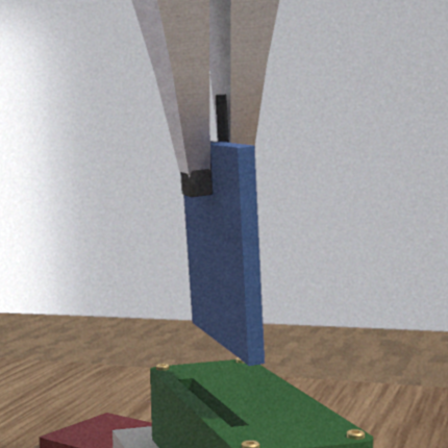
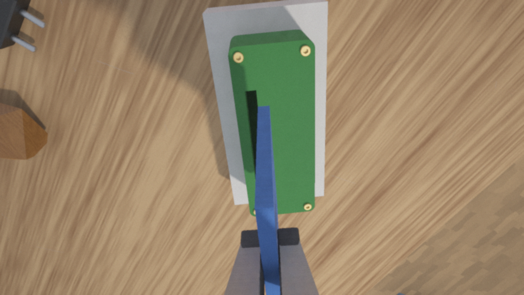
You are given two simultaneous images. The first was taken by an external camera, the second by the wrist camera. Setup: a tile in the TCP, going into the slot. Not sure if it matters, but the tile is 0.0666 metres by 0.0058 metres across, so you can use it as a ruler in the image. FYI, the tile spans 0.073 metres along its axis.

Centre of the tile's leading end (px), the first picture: (225, 341)
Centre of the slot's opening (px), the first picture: (210, 400)
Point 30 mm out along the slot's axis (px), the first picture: (209, 322)
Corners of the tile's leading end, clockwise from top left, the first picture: (192, 323), (205, 321), (264, 363), (248, 366)
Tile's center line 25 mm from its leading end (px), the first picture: (221, 276)
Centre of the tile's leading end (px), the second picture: (268, 160)
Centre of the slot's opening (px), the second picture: (256, 142)
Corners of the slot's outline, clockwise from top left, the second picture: (244, 91), (256, 90), (265, 184), (256, 185)
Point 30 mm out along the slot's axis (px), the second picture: (258, 169)
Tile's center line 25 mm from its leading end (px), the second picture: (269, 189)
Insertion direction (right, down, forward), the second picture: [-0.06, -0.50, 0.86]
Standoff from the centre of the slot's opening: 22.2 mm
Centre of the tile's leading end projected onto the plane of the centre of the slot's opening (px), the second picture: (266, 140)
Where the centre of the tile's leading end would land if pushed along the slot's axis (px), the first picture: (225, 398)
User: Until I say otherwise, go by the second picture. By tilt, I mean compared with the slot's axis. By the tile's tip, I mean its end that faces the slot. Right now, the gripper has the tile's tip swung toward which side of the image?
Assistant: Right
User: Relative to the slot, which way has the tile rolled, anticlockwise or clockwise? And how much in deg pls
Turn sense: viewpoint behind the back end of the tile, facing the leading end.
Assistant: 0.0 deg
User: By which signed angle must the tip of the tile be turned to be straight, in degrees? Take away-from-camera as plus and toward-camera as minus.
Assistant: +2.0°
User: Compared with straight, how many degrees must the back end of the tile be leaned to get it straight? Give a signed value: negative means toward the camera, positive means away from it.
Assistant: -2.0°
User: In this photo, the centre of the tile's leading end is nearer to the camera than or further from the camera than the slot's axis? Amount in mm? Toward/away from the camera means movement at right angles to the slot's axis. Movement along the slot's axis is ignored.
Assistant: 0.1 mm nearer
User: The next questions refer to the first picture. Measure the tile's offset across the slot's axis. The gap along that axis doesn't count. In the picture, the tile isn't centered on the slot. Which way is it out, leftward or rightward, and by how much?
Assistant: Rightward, 5.9 mm
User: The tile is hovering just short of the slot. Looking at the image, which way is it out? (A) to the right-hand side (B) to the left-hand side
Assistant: A
